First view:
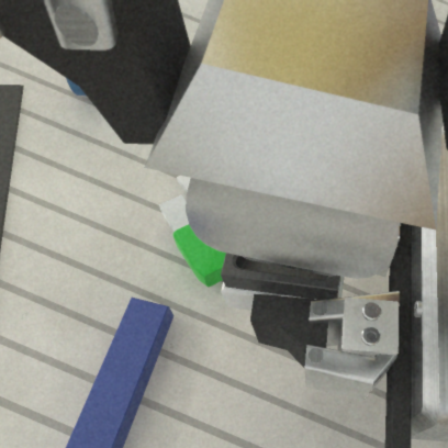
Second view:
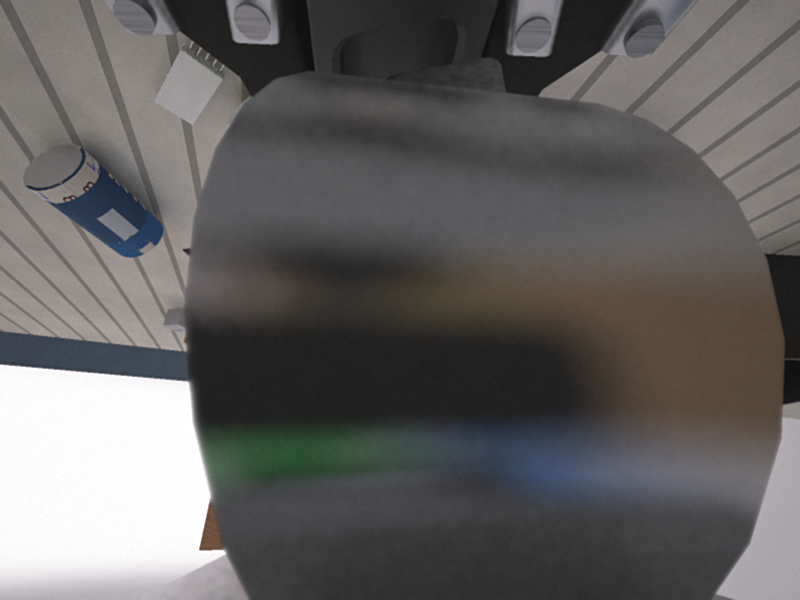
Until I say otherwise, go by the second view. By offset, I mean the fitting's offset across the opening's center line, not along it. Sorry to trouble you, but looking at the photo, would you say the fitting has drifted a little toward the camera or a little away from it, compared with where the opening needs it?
toward
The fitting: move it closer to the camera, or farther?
Farther
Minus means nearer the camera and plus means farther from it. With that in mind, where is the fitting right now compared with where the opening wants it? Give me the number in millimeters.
-3.2 mm
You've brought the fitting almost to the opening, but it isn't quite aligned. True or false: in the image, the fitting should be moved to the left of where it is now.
True
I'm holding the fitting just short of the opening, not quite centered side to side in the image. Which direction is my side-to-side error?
Rightward.
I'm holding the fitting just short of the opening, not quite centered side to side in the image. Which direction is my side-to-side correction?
Leftward.
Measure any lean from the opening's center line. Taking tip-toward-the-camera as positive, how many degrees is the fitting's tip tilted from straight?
-6 degrees
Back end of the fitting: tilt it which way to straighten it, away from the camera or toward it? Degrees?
Away from the camera, 6°
